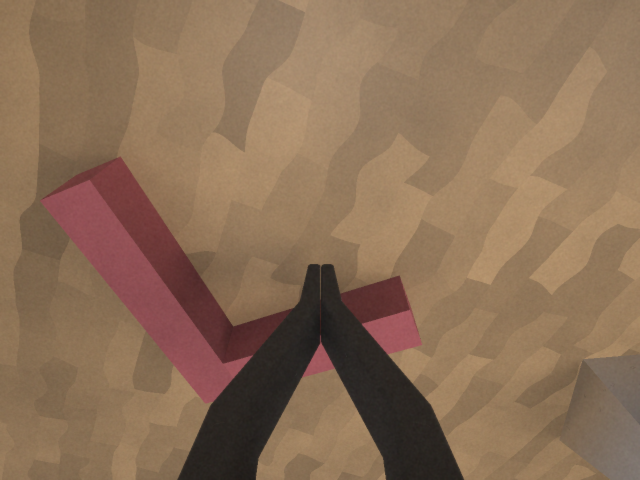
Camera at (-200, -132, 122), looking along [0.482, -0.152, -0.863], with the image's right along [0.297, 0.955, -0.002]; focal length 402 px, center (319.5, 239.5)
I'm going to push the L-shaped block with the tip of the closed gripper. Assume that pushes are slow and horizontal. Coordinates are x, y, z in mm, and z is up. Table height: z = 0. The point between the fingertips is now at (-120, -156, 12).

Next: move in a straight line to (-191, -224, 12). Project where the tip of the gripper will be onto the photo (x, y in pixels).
(18, 151)

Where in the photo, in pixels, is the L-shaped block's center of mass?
(235, 311)

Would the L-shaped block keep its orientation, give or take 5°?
No.
